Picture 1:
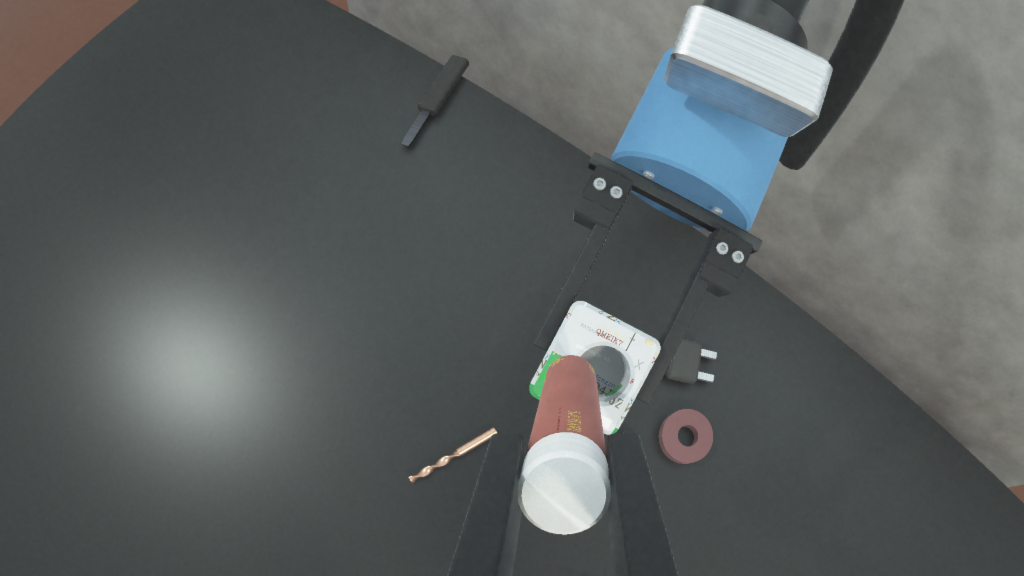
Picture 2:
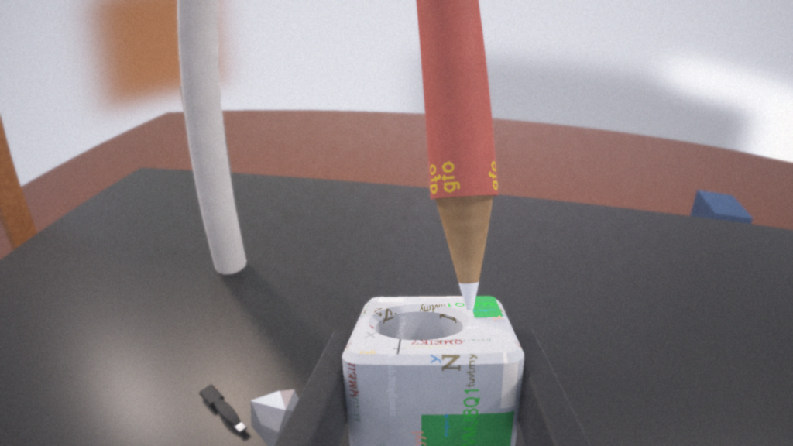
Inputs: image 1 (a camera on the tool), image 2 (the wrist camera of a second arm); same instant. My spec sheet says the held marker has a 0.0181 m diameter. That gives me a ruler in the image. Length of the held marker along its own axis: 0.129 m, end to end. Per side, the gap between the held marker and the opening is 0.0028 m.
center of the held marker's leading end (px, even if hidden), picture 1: (571, 362)
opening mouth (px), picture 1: (602, 374)
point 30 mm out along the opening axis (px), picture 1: (608, 381)
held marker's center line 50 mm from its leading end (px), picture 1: (570, 393)
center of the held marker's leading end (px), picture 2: (469, 309)
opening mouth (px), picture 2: (419, 320)
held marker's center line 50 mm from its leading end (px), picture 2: (459, 124)
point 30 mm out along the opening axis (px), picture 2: (417, 209)
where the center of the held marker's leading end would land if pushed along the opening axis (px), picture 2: (469, 317)
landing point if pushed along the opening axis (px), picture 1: (571, 362)

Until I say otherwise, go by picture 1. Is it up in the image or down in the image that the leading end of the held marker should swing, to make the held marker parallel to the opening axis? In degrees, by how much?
down, 7 deg

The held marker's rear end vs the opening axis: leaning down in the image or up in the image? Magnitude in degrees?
down, 7 deg

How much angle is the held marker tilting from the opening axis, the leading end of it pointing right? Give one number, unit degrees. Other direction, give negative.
+1

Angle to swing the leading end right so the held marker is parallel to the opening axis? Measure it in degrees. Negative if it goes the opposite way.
-1

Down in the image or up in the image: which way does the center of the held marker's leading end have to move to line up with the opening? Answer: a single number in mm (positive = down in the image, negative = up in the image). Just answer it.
+4.9

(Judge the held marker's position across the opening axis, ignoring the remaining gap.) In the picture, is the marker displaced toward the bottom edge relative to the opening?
No

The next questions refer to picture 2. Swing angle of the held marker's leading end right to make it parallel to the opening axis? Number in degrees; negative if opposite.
-3
